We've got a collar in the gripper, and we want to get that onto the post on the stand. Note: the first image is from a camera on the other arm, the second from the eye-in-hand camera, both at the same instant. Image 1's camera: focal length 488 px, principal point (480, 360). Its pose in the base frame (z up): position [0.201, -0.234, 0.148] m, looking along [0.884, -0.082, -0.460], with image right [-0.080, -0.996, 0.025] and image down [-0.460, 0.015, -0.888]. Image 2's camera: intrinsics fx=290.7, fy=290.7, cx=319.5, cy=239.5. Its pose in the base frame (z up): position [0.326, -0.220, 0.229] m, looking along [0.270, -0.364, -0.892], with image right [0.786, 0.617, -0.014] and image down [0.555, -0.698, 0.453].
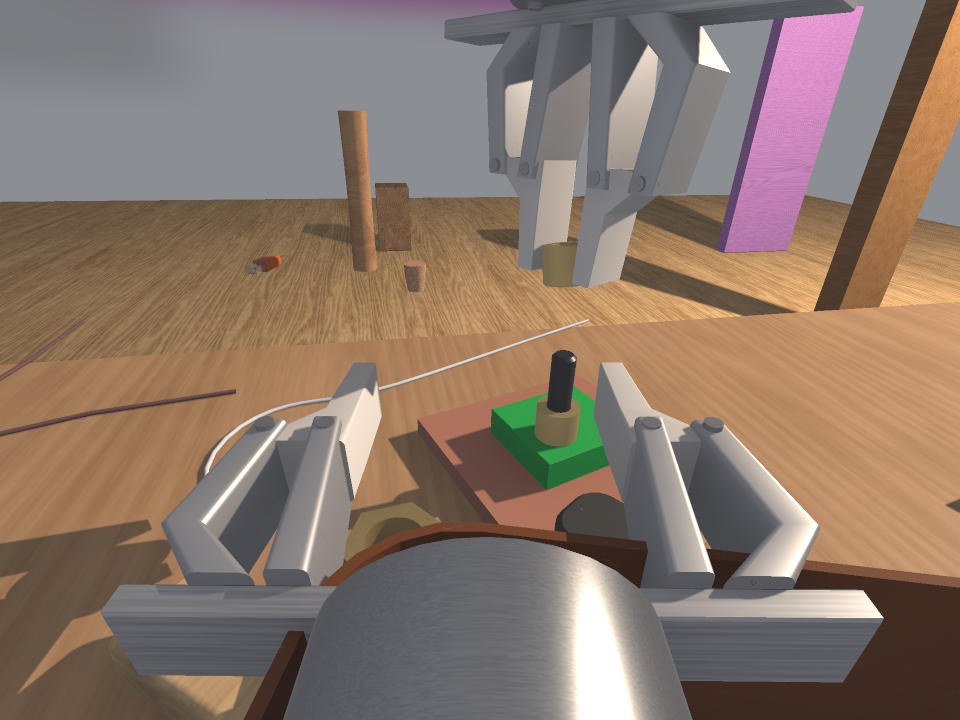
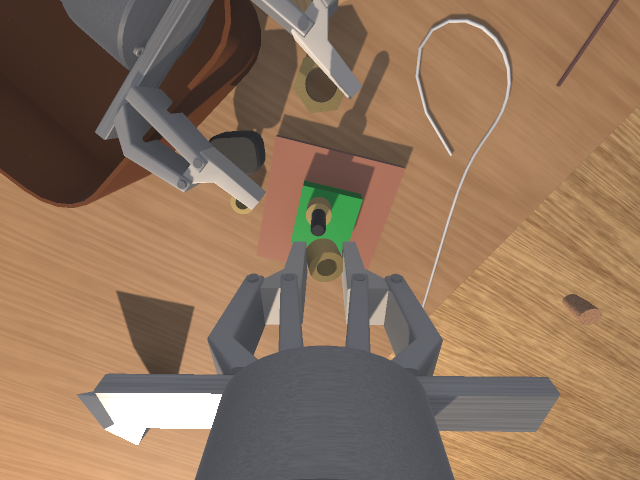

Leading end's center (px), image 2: (321, 252)

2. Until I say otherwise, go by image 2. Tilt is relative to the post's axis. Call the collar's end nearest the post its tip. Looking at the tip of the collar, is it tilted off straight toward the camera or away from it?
Toward

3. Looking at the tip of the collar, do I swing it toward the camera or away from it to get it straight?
Away
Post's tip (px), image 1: (564, 354)
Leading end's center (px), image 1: (567, 283)
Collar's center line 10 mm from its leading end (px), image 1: (566, 256)
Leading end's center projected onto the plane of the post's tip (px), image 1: (559, 351)
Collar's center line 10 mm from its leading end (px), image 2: (325, 262)
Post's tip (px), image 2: (318, 230)
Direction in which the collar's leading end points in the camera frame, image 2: [-0.18, -0.48, 0.86]

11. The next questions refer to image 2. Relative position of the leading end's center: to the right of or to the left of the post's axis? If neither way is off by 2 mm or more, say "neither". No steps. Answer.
Right
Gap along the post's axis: 29 mm
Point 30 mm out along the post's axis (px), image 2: (316, 253)
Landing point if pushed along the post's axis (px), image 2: (321, 230)
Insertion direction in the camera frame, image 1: [-0.02, 0.89, 0.46]
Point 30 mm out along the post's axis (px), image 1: (573, 281)
